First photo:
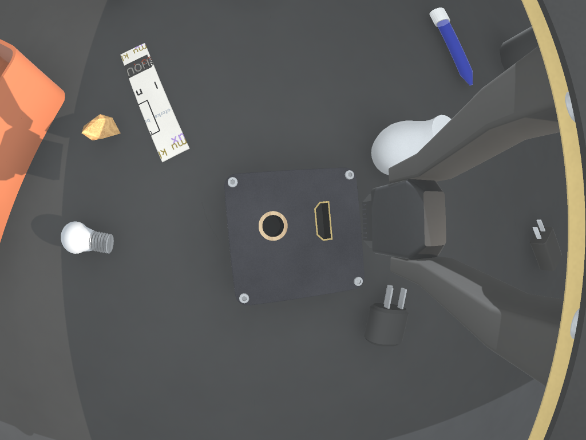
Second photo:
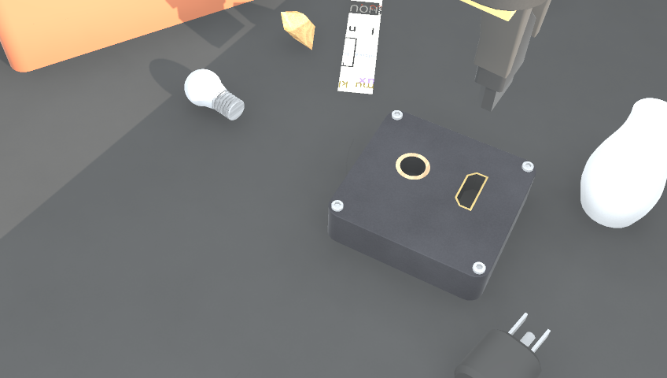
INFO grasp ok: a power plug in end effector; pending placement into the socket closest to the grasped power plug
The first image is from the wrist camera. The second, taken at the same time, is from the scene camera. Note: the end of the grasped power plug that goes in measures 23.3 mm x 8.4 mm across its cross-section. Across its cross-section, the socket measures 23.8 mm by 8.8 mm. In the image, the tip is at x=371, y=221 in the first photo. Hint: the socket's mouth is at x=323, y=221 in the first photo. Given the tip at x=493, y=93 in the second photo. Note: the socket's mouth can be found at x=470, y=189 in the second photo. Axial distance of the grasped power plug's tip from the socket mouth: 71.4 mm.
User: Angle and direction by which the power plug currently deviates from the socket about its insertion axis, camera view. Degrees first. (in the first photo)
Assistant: 4° clockwise
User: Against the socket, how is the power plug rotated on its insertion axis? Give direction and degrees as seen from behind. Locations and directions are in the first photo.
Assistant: Clockwise 4°
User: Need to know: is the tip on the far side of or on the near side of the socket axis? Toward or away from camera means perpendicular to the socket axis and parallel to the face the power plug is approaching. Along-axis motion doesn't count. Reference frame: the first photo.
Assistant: Near side
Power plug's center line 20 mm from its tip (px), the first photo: x=394, y=220
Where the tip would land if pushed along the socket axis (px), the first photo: x=321, y=221
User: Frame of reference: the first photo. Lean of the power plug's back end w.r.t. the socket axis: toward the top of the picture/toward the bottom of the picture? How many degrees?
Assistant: 1 deg up
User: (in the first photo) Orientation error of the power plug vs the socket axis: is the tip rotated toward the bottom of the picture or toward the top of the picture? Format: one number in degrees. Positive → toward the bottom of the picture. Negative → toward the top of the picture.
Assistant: 1
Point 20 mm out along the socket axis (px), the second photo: x=476, y=165
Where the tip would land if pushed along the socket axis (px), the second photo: x=467, y=188
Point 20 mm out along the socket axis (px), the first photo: x=333, y=221
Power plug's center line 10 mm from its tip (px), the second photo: x=497, y=77
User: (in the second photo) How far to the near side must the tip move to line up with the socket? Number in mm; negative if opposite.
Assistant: 0.2
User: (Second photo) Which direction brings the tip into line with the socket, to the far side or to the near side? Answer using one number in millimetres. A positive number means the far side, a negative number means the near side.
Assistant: -0.2
